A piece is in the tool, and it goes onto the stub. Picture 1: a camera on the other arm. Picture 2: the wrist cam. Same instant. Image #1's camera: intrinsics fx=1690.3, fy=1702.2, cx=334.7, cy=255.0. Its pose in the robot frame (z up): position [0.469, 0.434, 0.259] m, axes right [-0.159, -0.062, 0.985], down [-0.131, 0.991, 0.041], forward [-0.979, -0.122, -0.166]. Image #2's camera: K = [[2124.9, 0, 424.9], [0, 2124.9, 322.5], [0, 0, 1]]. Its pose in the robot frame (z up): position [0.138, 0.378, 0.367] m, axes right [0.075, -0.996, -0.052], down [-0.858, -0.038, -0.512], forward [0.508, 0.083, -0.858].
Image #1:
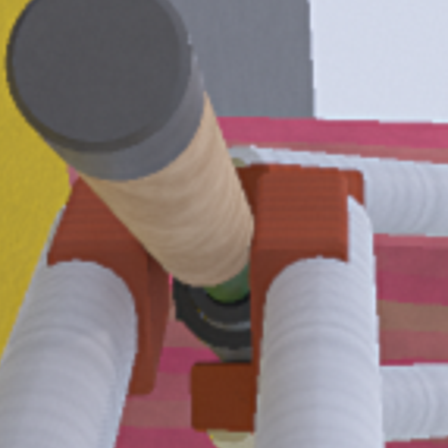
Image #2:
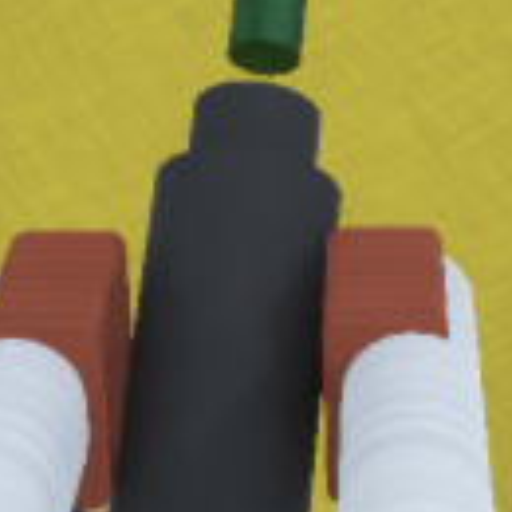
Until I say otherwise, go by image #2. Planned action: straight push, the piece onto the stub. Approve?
Yes. It's lined up and straight, so slide it straight on.
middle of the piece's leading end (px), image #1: (230, 279)
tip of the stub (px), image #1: (228, 274)
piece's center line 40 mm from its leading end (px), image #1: (249, 310)
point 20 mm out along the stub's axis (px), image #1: (238, 290)
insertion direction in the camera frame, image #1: [-0.01, -0.12, -0.99]
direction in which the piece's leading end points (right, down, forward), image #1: [-0.01, -0.13, -0.99]
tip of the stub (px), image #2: (263, 58)
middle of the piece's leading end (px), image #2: (258, 109)
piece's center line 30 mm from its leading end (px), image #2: (221, 412)
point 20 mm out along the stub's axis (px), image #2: (242, 253)
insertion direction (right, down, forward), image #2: [0.07, -0.93, 0.37]
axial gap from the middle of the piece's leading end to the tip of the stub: 5.4 mm
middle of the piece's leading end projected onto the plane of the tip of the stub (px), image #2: (263, 58)
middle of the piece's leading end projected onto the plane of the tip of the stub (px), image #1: (227, 274)
